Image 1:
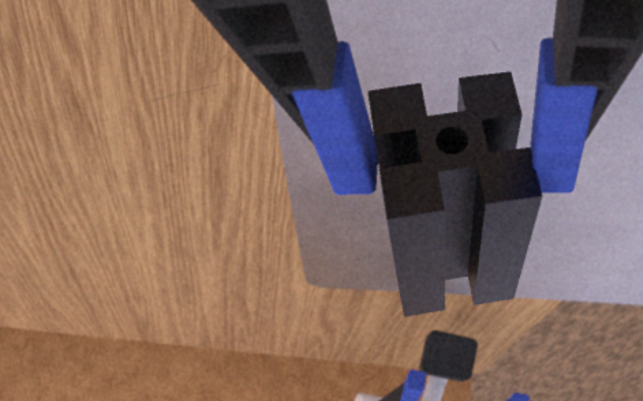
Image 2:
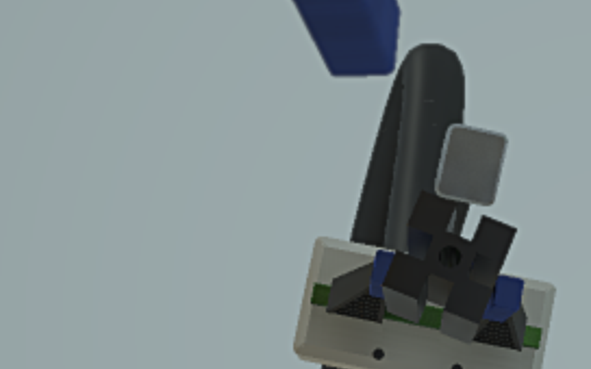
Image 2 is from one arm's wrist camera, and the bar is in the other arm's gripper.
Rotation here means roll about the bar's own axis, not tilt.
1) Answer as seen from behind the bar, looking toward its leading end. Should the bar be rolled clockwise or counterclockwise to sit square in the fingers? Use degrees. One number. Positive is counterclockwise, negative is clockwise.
-10.9
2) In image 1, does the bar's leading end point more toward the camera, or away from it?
Away
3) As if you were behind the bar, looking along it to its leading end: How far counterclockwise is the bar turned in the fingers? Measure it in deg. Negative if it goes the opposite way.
10.9
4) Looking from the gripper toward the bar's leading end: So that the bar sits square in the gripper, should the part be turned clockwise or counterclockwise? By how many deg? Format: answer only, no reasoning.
Clockwise, 10.9°
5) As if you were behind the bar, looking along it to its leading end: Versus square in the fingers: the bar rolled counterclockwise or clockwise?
Counterclockwise
